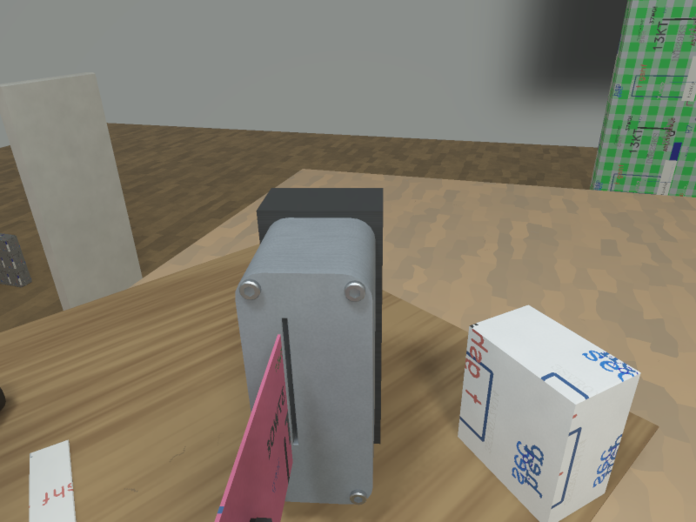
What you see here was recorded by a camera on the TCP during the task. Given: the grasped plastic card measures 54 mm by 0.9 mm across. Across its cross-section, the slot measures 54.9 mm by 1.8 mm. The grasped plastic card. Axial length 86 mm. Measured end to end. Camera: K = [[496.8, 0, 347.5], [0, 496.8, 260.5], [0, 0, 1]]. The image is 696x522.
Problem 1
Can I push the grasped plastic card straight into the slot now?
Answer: Yes. It's lined up and straight, so guide it straight in.
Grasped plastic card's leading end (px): [285, 402]
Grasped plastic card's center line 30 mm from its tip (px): [266, 478]
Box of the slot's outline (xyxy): [281, 320, 298, 443]
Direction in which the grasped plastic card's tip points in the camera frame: [0.07, -0.44, 0.90]
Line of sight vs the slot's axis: 41.7°
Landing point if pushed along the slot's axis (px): [290, 385]
